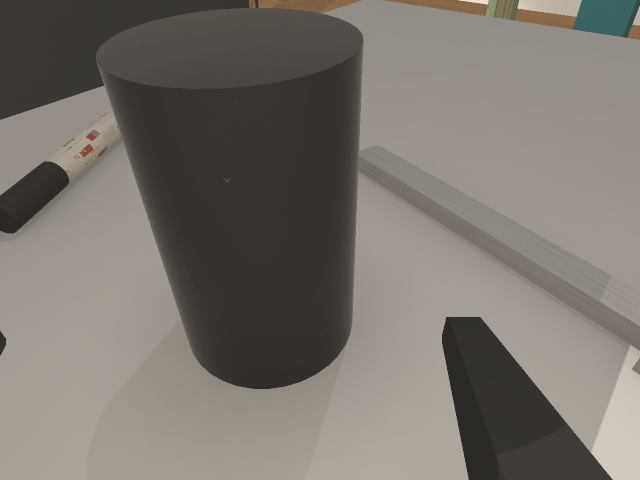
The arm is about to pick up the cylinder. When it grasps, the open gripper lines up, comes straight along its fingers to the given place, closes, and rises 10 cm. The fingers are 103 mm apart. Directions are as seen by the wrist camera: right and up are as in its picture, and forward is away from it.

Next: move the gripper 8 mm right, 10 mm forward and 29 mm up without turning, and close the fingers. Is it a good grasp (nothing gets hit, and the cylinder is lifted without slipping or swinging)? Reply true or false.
false

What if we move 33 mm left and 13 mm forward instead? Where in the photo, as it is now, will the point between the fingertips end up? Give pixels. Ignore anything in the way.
(103, 318)

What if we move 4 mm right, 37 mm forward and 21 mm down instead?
(257, 373)

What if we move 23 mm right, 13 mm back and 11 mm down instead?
(318, 396)
